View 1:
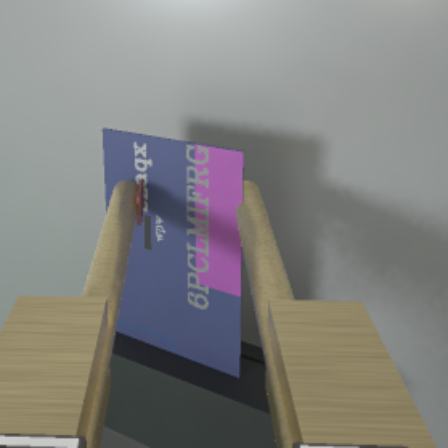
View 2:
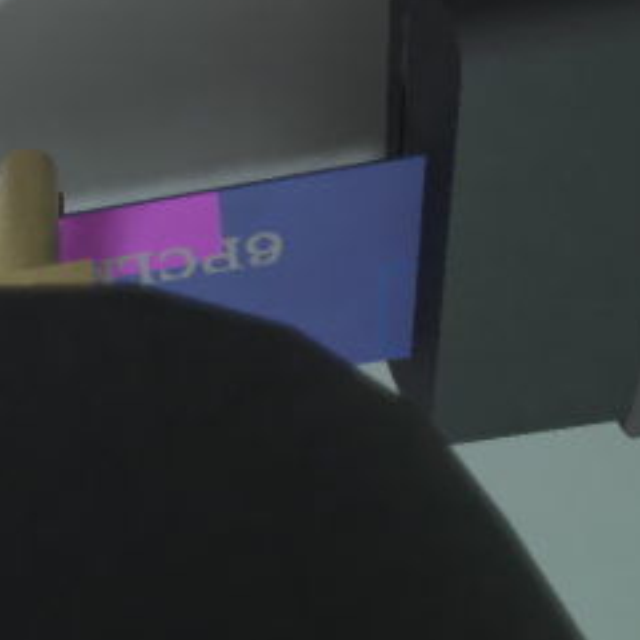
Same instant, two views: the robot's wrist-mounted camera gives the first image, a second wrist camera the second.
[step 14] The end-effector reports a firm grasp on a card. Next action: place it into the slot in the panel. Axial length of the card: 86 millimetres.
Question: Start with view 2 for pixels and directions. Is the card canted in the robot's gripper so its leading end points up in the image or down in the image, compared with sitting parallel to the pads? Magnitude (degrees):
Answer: 0 deg

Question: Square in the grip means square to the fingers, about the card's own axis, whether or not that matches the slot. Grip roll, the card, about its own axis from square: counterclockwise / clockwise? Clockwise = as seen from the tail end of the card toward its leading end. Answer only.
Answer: Clockwise

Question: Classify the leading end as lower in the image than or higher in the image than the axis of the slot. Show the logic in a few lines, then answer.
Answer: Leading end at (417, 263), slot at (401, 142)
Gap along the axis ≈ 0.1 mm
Pushed straight in, it lands at (418, 263)
Its miss has a component of 122.1 px down in the image
Scale that way ≈ 5.98 px/mm
Offset = 122.1 / 5.98 = 20.4 mm
Answer: Lower

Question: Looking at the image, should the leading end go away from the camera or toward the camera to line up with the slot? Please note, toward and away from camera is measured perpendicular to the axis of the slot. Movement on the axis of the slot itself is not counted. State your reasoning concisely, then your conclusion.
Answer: View 2: leading end at (417, 263), slot at (401, 142)
View 1: leading end at (171, 351), slot at (230, 351)
Let g be the gap along the axis, d the offset away from view 2's camera, and s the offset downward in view 2
s ≈ 20.4 mm
In view 2 it looks 2.1 mm out along the axis: 0.96 g + 0.27 d - 0.02 s = 2.1
In view 1 it looks -22.0 mm across the axis (right is positive): -0.51 d - 0.86 s = -22.0
Solving: g = 0.2 mm, d = 8.7 mm
Answer: Toward

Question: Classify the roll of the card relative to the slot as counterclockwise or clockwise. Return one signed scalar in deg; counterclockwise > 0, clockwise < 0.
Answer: -1
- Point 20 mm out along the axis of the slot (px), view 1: (230, 305)
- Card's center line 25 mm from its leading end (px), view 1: (170, 294)
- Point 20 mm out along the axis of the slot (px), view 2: (283, 163)
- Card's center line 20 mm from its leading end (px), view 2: (302, 282)
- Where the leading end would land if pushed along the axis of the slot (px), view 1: (171, 352)

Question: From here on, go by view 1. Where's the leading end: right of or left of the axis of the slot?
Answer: Left

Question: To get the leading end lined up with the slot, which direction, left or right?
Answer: Right
